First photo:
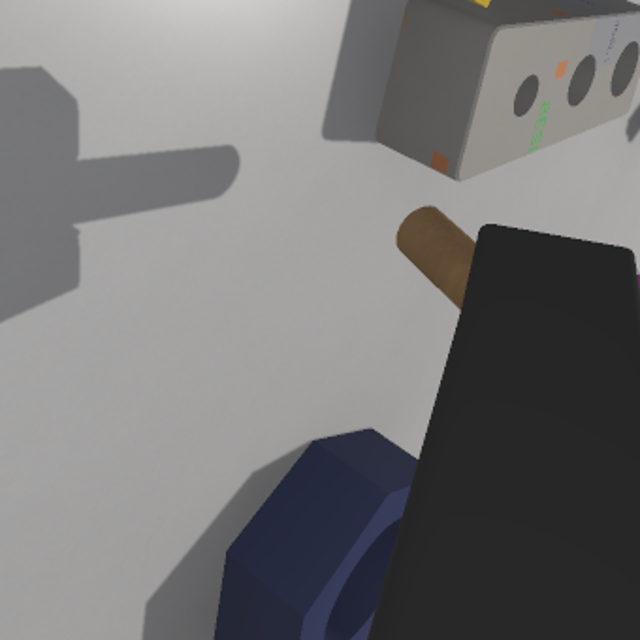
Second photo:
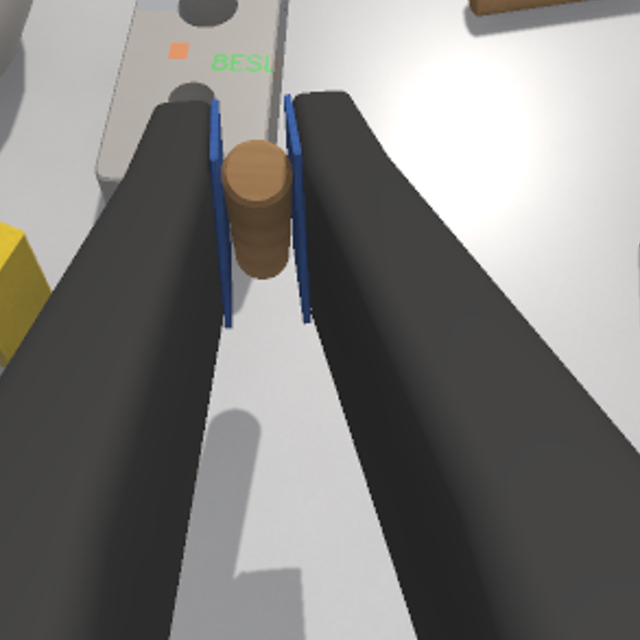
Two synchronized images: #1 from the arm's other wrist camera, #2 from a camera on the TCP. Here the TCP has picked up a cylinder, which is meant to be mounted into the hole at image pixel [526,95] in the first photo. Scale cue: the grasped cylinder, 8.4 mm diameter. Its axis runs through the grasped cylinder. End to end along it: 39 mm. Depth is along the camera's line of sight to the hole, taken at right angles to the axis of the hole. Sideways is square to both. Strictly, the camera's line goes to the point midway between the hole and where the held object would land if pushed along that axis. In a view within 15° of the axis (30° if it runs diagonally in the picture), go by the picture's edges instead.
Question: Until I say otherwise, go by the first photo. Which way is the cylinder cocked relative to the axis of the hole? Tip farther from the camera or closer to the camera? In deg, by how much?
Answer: farther, 13 degrees
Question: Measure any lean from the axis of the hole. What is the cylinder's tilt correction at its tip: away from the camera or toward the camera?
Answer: The tip needs 13° toward the camera.
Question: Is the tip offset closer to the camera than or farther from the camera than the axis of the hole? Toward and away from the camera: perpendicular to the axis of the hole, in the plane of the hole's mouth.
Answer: closer
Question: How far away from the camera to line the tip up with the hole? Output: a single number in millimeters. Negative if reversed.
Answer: 23.3
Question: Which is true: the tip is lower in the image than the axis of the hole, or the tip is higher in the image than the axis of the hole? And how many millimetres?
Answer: lower, 28.3 mm
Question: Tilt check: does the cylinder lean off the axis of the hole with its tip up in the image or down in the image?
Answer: up
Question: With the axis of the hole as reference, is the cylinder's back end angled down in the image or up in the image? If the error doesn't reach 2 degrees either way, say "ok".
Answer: down
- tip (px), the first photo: (416, 227)
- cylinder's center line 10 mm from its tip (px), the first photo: (453, 261)
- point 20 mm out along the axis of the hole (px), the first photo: (615, 133)
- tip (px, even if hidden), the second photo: (262, 253)
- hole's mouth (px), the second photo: (191, 100)
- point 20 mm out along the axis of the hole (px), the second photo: (178, 26)
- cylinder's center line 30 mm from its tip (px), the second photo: (258, 195)
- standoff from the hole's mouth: 3.9 mm
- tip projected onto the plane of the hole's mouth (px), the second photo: (263, 265)
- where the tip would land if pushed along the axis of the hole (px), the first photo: (397, 216)
